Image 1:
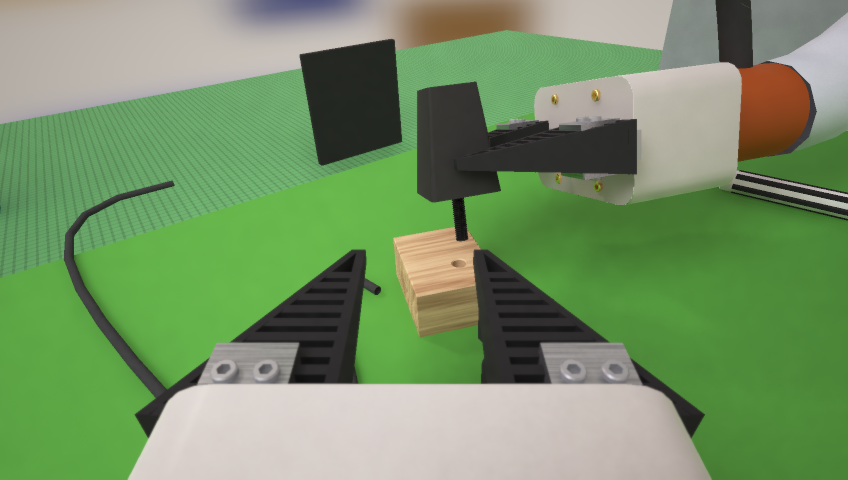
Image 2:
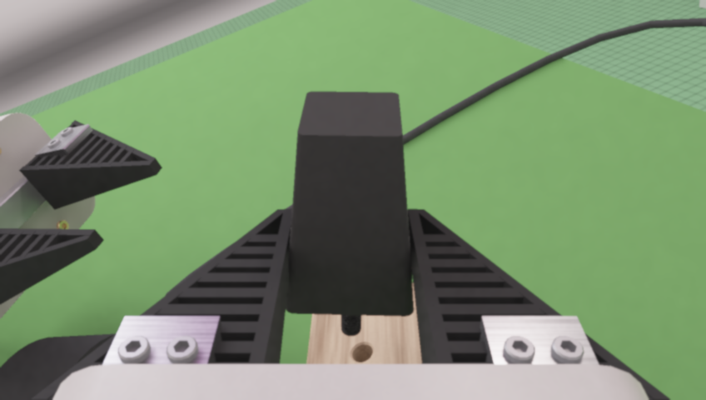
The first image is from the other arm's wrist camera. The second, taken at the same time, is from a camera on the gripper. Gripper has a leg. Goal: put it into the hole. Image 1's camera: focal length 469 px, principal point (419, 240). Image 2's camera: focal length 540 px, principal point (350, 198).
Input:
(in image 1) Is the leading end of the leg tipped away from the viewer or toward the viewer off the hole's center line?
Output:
toward
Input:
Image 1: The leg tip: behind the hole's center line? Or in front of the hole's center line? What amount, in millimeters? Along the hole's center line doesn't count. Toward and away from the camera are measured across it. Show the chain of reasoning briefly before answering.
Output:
Image 1: leading end at (462, 239), hole at (459, 262)
Image 2: leading end at (351, 329), hole at (362, 352)
Let g be the gap along the axis, d the offset away from image 1's camera, and s the offset to the right in image 1
s ≈ 1.5 mm
In image 1 it looks 11.0 mm out along the axis: 0.82 g + 0.57 d = 11.0
In image 2 it looks 7.2 mm out along the axis: 0.67 g - 0.46 d - 0.59 s = 7.2
Solving: g = 12.7 mm, d = 1.0 mm
Answer: behind, 1.0 mm
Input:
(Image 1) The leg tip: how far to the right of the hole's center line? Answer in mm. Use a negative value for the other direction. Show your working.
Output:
Leading end at (462, 239), hole at (459, 262)
Gap along the axis ≈ 12.7 mm
Pushed straight in, it lands at (462, 261)
Its miss has a component of 3.1 px to the right
Scale that way ≈ 2.07 px/mm
Offset = 3.1 / 2.07 = 1.5 mm
Answer: 1.5
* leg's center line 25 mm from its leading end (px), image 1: (456, 187)
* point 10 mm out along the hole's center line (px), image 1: (459, 245)
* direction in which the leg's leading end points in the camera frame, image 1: [0.13, 0.96, 0.27]
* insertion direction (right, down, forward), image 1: [0.05, 0.84, 0.53]
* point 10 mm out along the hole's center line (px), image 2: (352, 330)
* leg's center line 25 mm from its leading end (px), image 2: (351, 264)
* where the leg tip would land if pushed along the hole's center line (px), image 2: (363, 356)
